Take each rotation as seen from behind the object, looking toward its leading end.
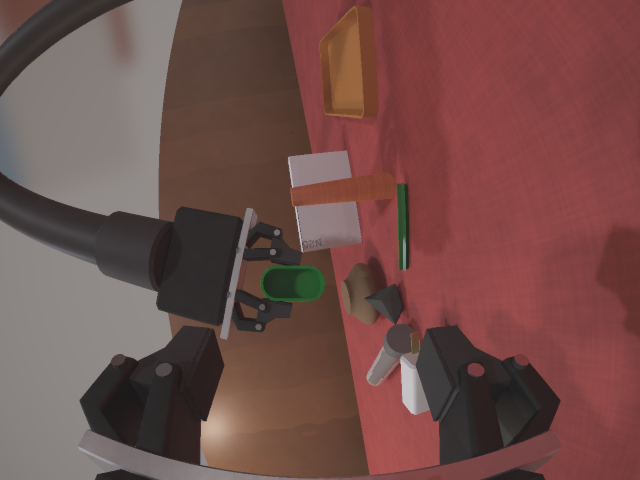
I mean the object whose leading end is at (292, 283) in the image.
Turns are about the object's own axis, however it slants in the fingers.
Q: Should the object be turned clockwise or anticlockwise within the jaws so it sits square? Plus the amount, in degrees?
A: anticlockwise, 10.6°
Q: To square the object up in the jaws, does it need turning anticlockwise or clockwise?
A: anticlockwise
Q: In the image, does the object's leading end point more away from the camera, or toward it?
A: toward
